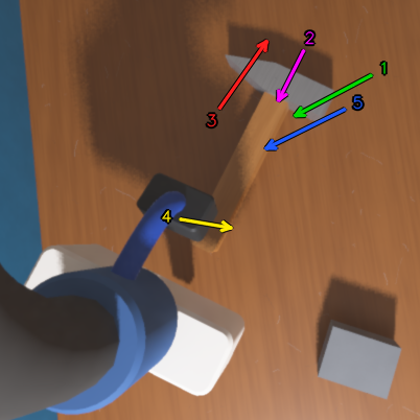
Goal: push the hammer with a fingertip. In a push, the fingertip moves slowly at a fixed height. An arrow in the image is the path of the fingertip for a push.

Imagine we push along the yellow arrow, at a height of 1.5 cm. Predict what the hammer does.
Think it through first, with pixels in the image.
The push goes from (180, 219) to (230, 227).
In the image, it goes mostly right.
The center of mass is at (282, 96).
The push's line passes below the center of mass.
Pushing right, below the center of mass, turns it counterclockwise.
Answer: It slides, and turns counterclockwise by about 15° (seen from above).
